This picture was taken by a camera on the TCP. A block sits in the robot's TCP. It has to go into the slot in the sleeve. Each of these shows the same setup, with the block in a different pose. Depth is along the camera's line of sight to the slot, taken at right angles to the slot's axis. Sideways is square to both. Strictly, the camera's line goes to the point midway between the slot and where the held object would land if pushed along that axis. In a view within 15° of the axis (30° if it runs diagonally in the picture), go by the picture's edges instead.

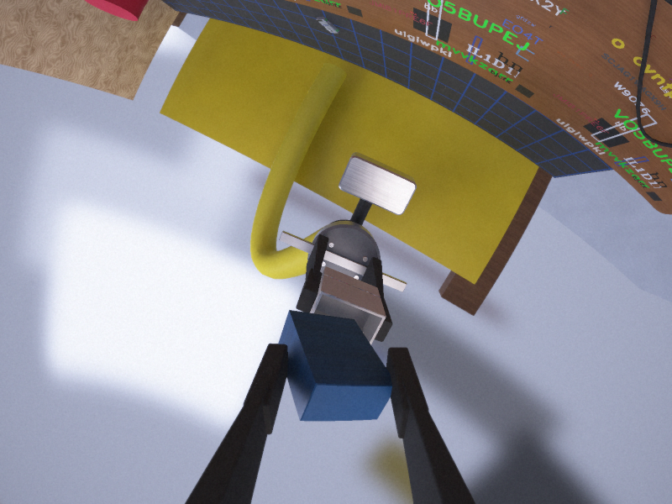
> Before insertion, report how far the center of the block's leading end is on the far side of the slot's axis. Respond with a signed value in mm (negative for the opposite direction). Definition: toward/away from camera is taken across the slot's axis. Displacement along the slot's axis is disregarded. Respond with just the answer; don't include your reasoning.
-4.1
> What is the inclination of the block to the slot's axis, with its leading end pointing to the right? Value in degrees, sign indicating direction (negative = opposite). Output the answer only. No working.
-19.4
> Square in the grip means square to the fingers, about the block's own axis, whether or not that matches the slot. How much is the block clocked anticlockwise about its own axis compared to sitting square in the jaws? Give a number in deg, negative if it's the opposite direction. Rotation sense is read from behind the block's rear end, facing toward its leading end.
-19.0
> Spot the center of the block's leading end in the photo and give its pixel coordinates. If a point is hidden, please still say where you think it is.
[316, 331]
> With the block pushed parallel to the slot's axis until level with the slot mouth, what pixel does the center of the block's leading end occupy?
[319, 314]

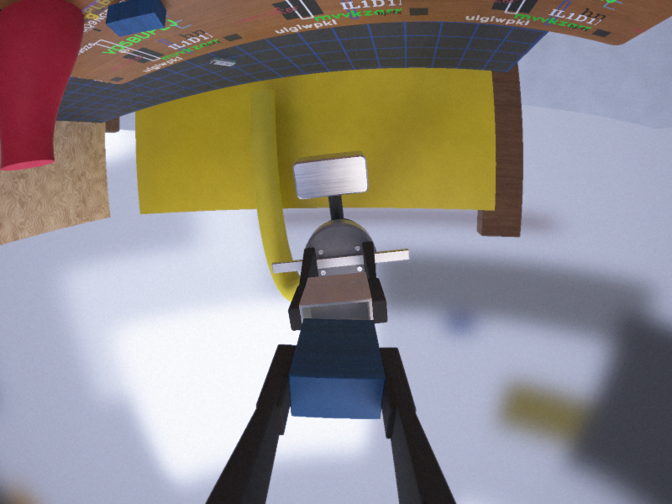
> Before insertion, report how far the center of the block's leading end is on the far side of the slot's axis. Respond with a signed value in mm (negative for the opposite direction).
0.1
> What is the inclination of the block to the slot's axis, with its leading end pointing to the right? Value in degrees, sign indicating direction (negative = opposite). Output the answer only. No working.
-0.2
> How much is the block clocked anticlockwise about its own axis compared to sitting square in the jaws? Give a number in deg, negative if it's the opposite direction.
0.0
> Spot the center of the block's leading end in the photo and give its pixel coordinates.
[338, 337]
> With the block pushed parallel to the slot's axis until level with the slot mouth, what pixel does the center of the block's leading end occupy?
[338, 323]

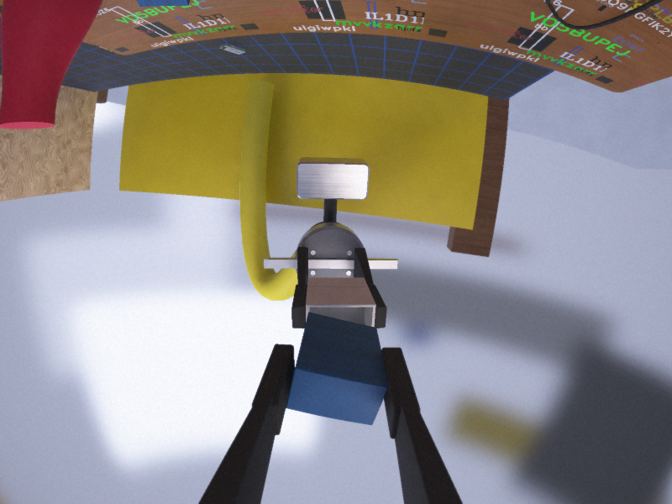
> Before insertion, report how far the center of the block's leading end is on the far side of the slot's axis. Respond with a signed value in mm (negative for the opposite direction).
-4.2
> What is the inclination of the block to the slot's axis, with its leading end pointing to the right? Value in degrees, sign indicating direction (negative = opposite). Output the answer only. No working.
4.2
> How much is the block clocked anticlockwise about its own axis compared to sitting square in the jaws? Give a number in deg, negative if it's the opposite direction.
-12.7
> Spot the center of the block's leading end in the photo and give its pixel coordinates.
[337, 337]
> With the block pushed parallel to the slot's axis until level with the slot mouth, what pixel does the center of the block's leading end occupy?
[335, 318]

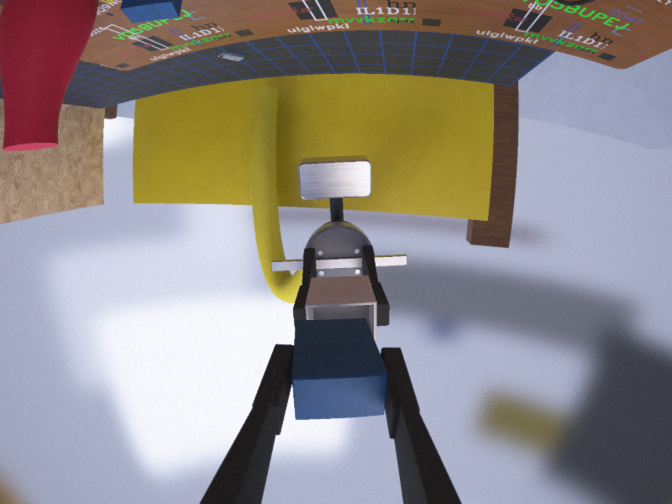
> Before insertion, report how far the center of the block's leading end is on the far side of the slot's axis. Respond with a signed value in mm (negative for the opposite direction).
-2.4
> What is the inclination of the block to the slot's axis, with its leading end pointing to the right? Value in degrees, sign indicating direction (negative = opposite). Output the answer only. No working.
-4.8
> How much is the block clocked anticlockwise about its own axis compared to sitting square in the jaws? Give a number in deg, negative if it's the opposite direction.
1.3
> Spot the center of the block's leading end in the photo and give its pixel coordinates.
[330, 337]
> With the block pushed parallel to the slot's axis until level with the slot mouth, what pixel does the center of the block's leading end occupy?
[331, 320]

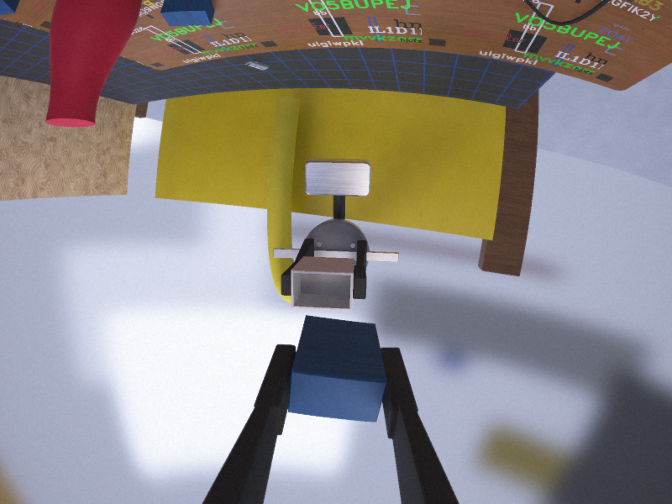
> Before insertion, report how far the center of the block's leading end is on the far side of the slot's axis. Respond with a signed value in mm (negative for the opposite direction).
7.2
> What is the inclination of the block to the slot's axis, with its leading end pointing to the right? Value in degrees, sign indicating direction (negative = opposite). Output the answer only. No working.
-3.3
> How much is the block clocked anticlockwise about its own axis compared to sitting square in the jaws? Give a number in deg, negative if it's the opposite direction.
-6.2
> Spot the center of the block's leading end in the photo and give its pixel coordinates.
[337, 337]
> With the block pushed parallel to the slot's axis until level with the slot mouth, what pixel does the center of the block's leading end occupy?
[342, 307]

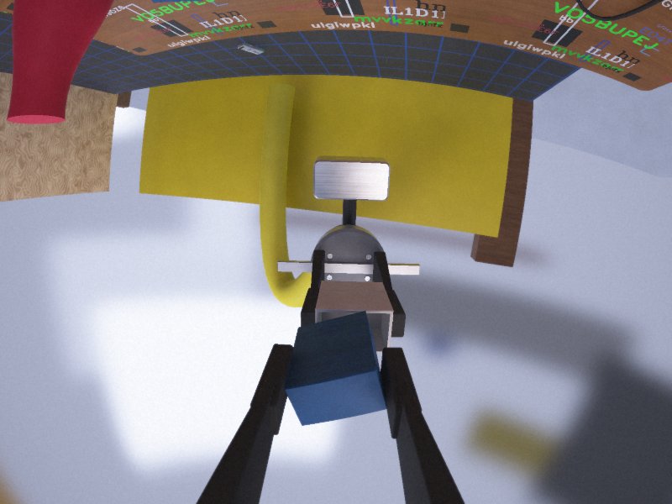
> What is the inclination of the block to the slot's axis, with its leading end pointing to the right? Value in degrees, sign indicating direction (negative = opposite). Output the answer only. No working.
-0.9
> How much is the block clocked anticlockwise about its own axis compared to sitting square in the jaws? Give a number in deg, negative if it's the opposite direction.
17.0
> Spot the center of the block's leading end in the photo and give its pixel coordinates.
[336, 336]
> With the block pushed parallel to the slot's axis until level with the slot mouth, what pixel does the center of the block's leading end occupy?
[337, 332]

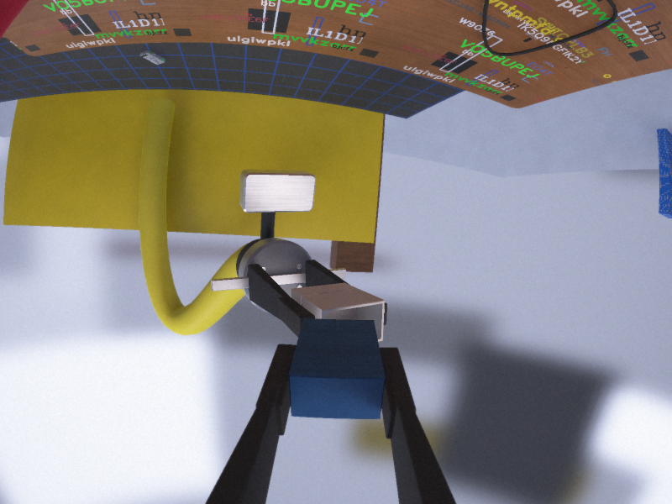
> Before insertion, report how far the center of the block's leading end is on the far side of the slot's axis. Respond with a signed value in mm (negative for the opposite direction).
-12.1
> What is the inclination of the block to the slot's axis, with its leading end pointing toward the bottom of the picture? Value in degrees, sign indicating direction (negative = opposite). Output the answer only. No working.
-21.6
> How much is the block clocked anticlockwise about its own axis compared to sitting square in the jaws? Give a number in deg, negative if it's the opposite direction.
0.0
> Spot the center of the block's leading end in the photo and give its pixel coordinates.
[338, 337]
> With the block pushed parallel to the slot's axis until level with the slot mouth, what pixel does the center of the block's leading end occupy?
[329, 330]
